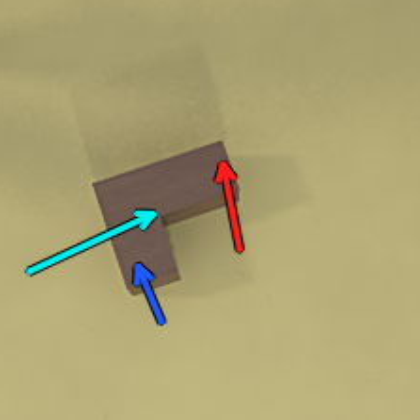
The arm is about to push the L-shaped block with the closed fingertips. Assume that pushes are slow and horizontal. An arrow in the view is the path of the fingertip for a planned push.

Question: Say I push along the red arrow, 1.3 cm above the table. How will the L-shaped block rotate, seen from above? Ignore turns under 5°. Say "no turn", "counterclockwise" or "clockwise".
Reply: counterclockwise
